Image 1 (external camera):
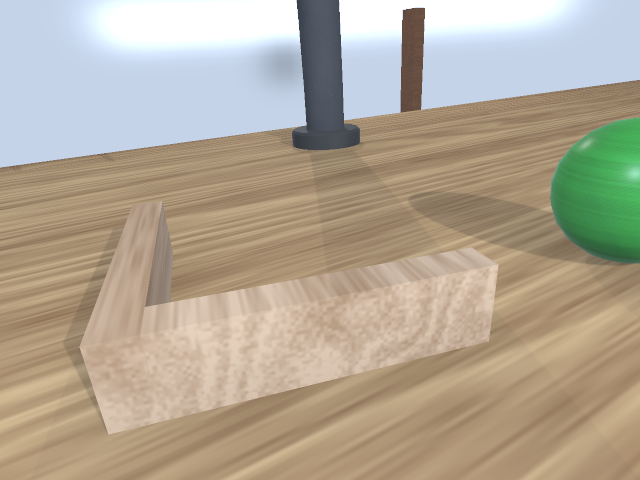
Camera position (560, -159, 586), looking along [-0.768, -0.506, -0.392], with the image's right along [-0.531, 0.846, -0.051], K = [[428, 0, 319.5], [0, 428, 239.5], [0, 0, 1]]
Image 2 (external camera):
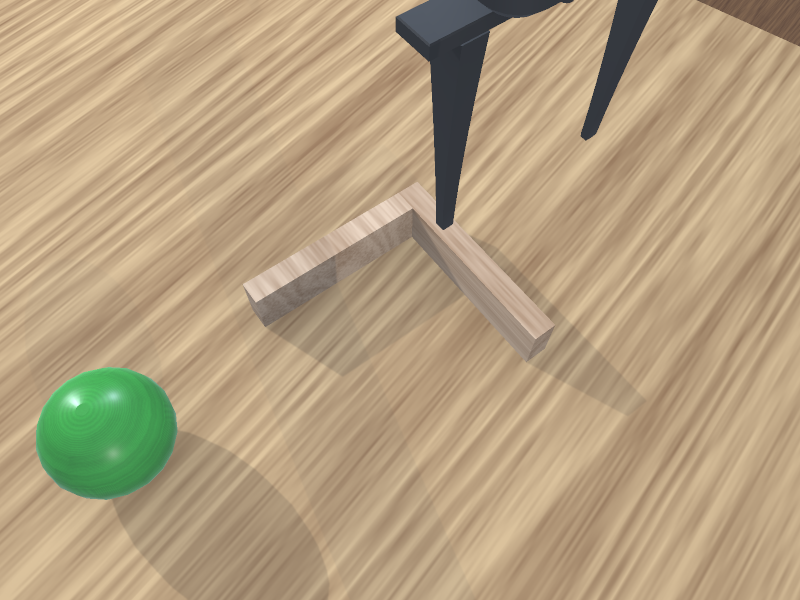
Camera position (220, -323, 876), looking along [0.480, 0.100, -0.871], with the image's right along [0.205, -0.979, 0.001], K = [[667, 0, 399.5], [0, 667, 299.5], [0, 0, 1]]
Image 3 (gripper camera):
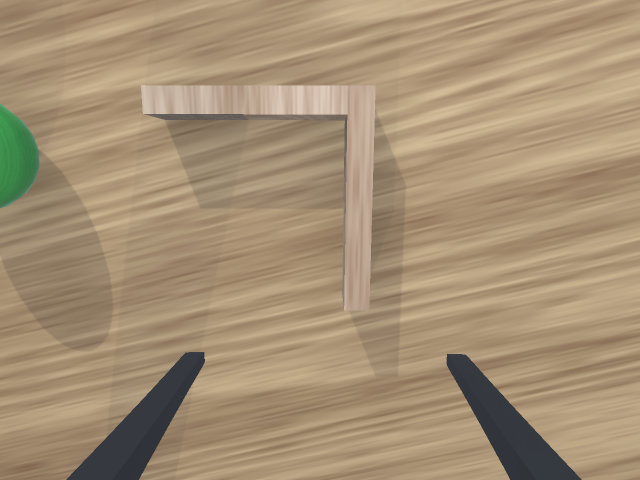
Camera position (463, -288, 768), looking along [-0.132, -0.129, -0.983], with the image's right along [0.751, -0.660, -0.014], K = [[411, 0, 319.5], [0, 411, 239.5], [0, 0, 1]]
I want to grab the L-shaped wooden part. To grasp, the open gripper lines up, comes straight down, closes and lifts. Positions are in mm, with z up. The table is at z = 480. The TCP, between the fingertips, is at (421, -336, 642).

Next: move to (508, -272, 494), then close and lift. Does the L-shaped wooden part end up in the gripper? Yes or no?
No
